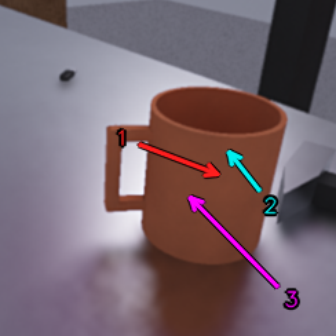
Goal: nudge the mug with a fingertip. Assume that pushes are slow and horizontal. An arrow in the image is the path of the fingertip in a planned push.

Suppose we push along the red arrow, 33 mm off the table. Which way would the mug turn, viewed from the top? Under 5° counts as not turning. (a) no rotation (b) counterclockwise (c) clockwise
c
